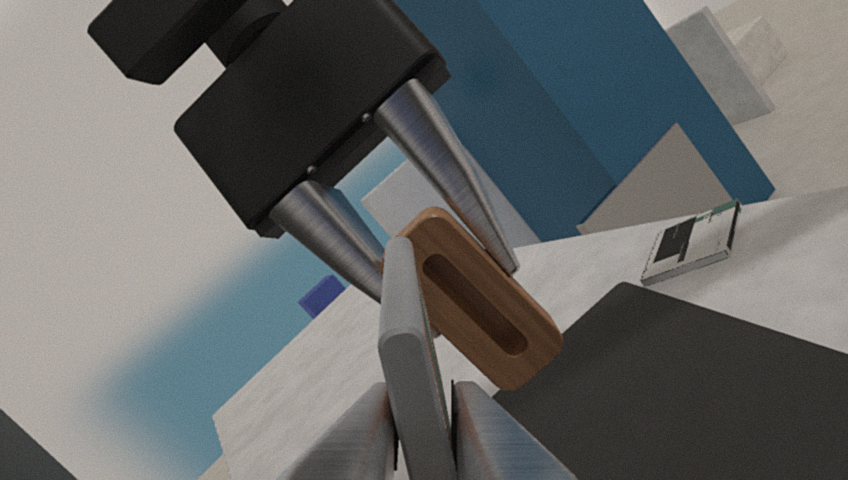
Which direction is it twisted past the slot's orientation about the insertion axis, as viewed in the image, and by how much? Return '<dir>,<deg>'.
clockwise,32.4
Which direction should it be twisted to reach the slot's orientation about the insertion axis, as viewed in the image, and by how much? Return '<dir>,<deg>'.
counterclockwise,32.4
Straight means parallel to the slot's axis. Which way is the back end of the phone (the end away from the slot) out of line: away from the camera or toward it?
Toward it
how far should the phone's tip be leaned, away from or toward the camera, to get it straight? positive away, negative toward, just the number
-2.2°
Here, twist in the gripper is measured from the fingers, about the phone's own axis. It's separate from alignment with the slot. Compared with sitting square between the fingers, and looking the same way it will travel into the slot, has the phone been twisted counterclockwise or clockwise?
counterclockwise
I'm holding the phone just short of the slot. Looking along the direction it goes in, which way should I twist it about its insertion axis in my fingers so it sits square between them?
Clockwise
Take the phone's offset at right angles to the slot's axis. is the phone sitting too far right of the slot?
no
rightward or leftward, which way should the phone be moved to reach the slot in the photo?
rightward
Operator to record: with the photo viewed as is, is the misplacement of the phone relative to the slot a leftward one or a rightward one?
Leftward
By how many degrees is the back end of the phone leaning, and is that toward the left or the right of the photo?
2.8°, toward the right.
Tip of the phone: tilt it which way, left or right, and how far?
2.8° to the right
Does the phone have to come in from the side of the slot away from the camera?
No
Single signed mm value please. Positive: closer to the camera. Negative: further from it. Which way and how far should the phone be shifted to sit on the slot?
-11.9
